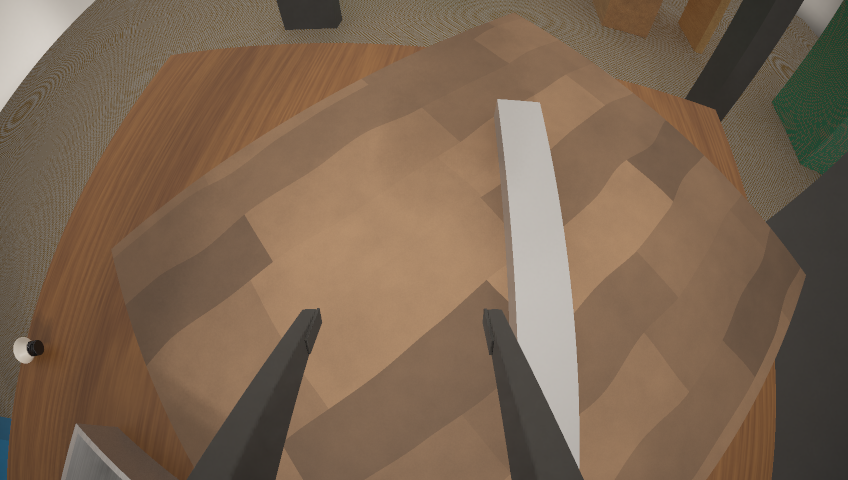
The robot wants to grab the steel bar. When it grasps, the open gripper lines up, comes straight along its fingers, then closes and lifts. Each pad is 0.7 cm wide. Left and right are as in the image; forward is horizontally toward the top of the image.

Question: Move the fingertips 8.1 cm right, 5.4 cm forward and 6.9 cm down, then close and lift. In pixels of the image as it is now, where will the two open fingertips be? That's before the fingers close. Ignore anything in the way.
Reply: (489, 256) and (584, 255)

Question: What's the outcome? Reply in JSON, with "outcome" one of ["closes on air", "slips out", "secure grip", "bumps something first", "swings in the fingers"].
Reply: {"outcome": "secure grip"}

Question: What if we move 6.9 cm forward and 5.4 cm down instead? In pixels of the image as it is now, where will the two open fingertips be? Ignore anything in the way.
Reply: (356, 224) and (463, 223)

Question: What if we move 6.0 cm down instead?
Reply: (350, 341) and (467, 342)

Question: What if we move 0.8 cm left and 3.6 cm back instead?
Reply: (295, 403) and (464, 408)

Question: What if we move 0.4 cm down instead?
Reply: (323, 317) and (481, 317)

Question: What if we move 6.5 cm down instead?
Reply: (352, 343) and (466, 343)

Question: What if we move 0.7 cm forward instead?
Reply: (322, 297) and (482, 297)

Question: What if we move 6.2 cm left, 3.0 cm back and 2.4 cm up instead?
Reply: (150, 364) and (301, 385)

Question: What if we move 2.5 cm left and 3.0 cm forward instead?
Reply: (274, 247) and (419, 246)
